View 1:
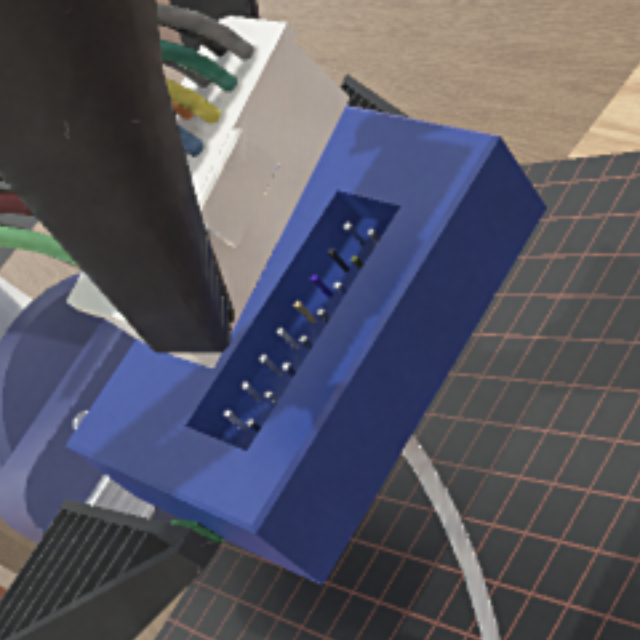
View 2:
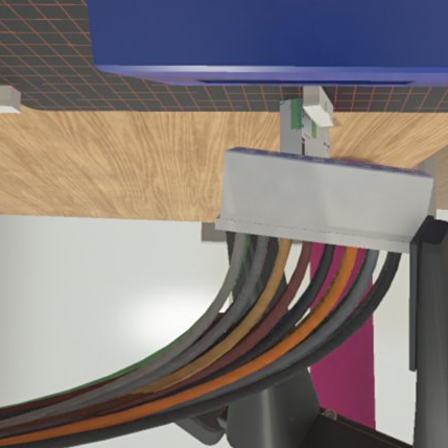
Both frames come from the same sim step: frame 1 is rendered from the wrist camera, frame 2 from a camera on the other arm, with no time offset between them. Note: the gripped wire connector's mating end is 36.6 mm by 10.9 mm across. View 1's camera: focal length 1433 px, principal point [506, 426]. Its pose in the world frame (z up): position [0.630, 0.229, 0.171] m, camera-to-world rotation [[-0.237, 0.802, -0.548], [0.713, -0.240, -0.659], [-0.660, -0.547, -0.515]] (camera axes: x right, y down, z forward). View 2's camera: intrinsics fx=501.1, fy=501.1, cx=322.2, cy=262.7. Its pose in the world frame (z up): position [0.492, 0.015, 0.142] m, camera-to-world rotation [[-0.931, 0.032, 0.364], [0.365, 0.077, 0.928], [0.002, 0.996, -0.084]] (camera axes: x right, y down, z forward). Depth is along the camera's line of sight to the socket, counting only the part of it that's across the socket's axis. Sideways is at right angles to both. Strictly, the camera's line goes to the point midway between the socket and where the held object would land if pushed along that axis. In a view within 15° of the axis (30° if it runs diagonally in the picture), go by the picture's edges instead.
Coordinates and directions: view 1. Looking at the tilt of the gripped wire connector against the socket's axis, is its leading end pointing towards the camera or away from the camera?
Away
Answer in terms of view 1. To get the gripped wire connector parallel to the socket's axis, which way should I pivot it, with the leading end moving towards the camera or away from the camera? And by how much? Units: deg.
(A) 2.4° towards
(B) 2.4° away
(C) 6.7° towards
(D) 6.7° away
A
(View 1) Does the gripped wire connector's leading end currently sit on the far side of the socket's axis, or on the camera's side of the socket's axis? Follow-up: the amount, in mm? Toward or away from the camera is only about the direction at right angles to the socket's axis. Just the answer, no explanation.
Far side, 2 mm
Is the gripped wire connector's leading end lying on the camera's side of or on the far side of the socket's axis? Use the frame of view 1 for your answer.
Far side
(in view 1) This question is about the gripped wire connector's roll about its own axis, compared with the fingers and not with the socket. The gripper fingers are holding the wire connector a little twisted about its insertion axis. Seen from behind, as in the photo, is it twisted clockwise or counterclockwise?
Clockwise
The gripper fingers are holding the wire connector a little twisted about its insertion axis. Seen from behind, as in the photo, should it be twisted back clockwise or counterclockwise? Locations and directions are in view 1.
Counterclockwise
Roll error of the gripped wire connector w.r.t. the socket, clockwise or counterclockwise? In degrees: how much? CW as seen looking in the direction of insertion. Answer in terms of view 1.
Counterclockwise, 1.5°
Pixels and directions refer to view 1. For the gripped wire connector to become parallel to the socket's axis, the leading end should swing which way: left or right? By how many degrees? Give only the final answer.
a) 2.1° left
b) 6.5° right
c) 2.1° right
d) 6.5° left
d
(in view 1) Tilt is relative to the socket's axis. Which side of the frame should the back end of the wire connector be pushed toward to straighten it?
Right
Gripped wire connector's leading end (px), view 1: [252, 224]
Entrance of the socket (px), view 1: [294, 315]
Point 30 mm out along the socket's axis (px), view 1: [151, 168]
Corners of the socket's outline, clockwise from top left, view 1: [337, 190], [401, 206], [246, 451], [185, 426]
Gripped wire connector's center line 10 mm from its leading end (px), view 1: [199, 181]
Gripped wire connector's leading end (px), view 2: [330, 160]
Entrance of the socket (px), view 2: [305, 82]
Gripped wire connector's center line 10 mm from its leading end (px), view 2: [323, 214]
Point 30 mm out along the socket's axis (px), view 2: [306, 247]
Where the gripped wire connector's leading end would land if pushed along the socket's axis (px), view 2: [330, 82]
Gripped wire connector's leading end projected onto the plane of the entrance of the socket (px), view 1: [310, 286]
